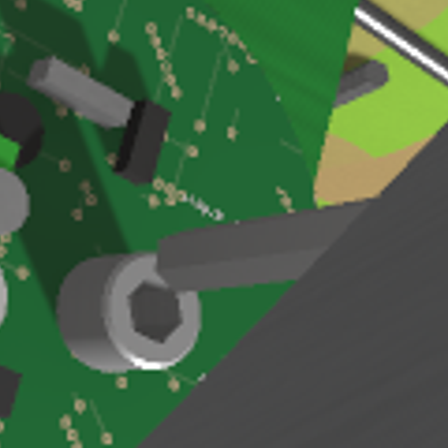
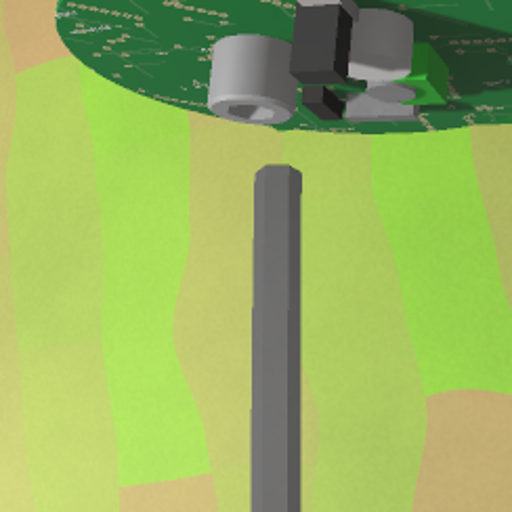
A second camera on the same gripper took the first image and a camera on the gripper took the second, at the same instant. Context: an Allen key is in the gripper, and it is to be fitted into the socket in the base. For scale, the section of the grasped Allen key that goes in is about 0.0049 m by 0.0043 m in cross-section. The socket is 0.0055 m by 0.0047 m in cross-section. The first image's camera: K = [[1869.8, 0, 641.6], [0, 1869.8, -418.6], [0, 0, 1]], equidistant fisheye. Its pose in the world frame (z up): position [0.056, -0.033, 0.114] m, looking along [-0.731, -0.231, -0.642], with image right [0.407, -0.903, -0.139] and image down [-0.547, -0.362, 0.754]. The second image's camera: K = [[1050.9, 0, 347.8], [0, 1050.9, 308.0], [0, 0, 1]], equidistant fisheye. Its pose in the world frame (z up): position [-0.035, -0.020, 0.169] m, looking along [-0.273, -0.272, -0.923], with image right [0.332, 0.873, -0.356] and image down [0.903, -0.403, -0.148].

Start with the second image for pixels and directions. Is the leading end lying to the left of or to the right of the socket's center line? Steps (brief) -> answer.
Leading end at [278, 170], socket at [250, 112]
Gap along the axis ≈ 5.7 mm
Pushed straight in, it lands at [283, 118]
Its miss has a component of 33.3 px to the right
Scale that way ≈ 9.51 px/mm
Offset = 33.3 / 9.51 = 3.5 mm
Answer: right
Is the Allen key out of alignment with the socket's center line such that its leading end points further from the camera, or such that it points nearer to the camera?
further
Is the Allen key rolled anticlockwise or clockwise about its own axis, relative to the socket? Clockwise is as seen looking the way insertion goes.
clockwise
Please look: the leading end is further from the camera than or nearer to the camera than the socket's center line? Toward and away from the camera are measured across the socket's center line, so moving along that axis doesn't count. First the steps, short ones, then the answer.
The second image: leading end at [278, 170], socket at [250, 112]
The first image: leading end at [180, 261], socket at [155, 309]
Let g be the gap along the axis, d the offset away from the second image's camera, and s the offset to the right in the second image
s ≈ 3.5 mm
In the second image it looks 5.7 mm out along the axis: 0.95 g + 0.3 d = 5.7
In the first image it looks -3.4 mm across the axis (down is positive): -0.6 d - 0.8 s = -3.4
Solving: g = 5.7 mm, d = 1.0 mm
Answer: further
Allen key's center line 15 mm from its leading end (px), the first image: [285, 246]
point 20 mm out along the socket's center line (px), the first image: [322, 293]
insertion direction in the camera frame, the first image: [-0.76, 0.33, 0.56]
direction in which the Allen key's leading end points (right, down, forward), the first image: [-0.67, 0.36, 0.65]
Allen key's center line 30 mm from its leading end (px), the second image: [276, 459]
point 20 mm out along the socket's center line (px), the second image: [230, 301]
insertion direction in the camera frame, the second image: [0.08, -0.99, 0.13]
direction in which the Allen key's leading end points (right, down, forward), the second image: [-0.01, -0.98, 0.22]
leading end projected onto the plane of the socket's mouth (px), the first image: [136, 267]
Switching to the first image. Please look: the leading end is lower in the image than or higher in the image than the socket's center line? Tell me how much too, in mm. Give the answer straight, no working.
higher, 3.5 mm
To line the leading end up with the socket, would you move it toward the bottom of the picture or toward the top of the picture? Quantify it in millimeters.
down, 3.5 mm
